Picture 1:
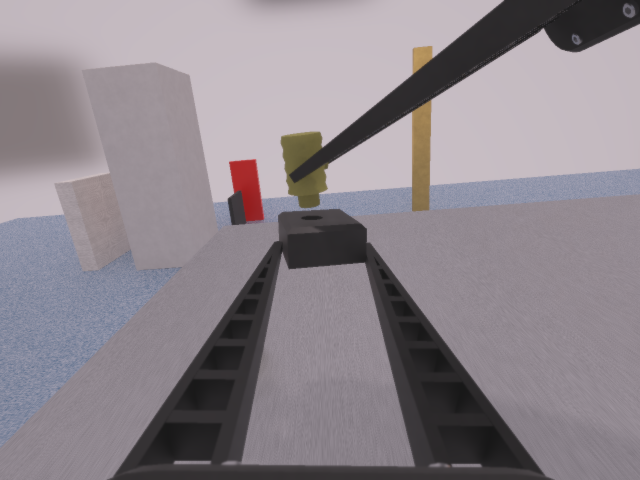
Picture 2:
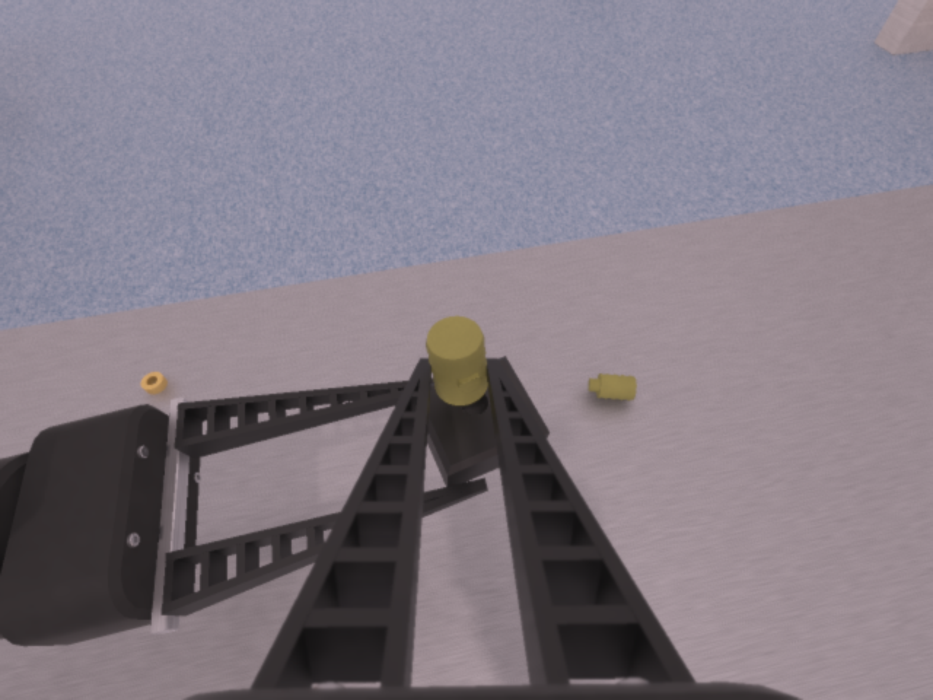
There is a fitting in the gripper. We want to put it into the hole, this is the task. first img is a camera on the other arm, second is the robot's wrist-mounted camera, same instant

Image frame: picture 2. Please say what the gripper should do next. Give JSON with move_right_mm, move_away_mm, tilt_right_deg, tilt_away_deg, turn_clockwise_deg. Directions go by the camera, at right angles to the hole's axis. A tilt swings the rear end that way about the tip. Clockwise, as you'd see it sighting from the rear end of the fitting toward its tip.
{"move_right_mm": 4.7, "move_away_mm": 0.5, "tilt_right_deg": 6, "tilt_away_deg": -4, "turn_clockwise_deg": 0}
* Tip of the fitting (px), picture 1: (309, 205)
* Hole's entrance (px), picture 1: (311, 217)
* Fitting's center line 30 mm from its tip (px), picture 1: (301, 144)
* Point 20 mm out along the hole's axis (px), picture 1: (311, 179)
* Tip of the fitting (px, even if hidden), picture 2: (462, 393)
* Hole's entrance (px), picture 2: (474, 401)
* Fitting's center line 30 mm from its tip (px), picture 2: (455, 345)
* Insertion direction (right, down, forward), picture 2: [-0.02, 0.54, 0.84]
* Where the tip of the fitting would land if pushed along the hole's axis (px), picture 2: (462, 402)
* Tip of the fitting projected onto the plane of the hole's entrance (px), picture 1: (310, 219)
